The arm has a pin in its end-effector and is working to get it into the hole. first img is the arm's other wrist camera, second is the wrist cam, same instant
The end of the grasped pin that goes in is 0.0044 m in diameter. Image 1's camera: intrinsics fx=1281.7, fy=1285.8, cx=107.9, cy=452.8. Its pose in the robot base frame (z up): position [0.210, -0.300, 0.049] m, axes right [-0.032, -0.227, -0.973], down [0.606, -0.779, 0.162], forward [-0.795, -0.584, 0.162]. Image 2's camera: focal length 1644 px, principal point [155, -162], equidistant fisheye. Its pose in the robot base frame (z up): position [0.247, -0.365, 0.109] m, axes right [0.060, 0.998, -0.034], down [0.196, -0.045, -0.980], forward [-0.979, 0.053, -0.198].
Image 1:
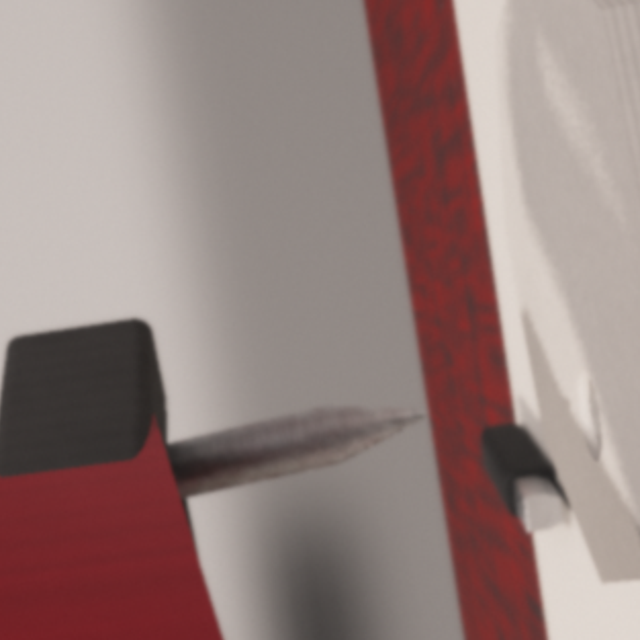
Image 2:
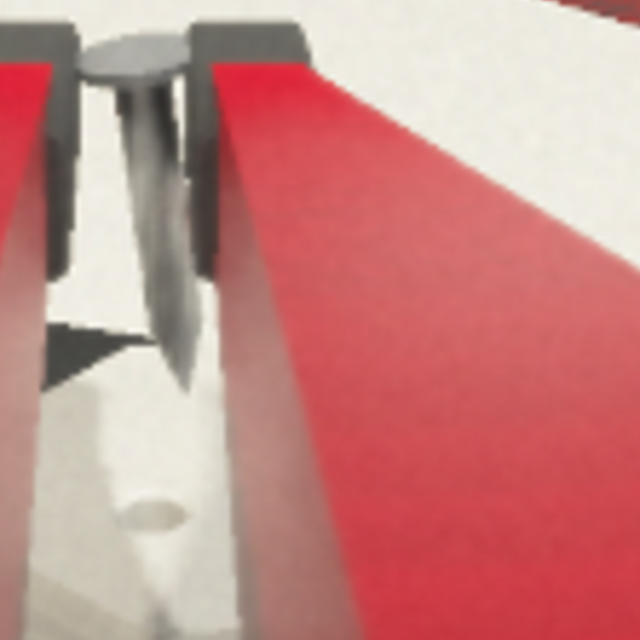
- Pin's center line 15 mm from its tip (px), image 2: [162, 225]
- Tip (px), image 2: [186, 393]
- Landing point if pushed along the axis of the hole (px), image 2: [189, 512]
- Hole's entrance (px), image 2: [152, 510]
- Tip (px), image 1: [424, 413]
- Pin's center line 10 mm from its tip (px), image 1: [290, 444]
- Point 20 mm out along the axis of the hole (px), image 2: [143, 302]
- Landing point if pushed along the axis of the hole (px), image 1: [591, 385]
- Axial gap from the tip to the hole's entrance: 12 mm
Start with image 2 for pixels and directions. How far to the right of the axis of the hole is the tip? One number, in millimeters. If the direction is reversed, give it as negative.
3
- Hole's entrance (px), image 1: [589, 414]
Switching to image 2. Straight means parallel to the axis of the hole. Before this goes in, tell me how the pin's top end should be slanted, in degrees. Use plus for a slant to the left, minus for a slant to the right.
-5°
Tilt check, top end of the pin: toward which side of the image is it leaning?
Left
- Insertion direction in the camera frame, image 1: [0.97, -0.16, -0.16]
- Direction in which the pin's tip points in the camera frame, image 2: [0.13, 0.97, 0.19]
